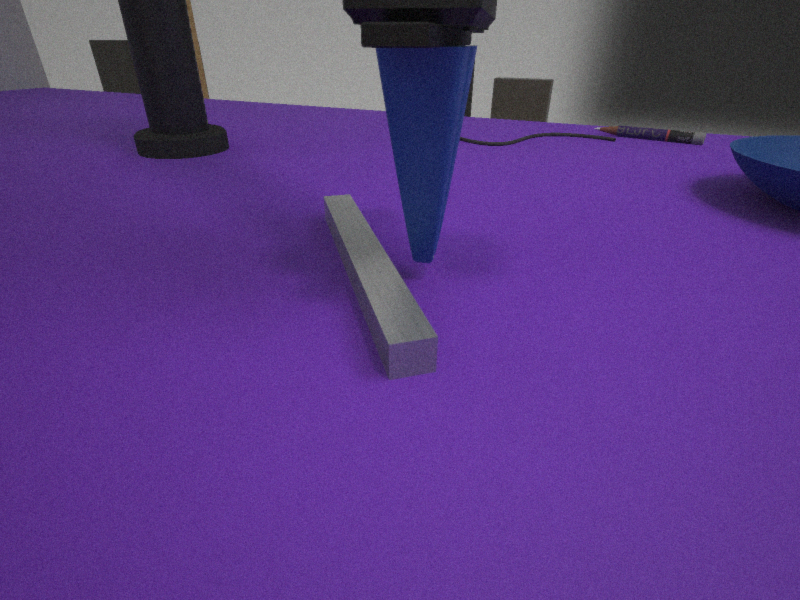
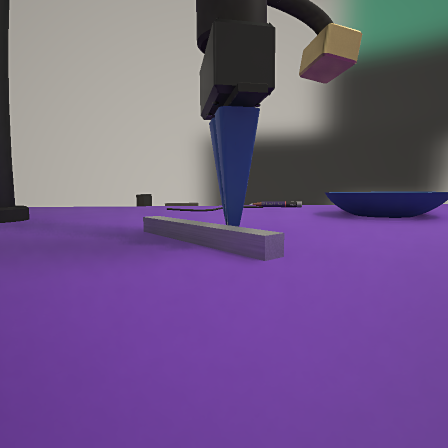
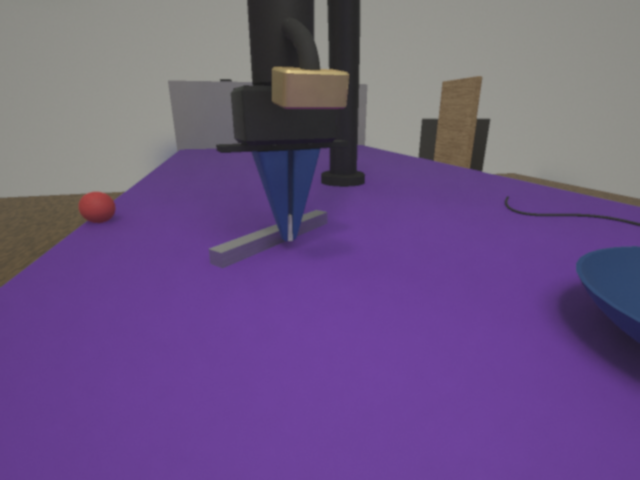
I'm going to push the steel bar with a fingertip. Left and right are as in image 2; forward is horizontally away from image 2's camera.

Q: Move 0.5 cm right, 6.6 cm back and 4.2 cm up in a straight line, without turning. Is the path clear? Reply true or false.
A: true
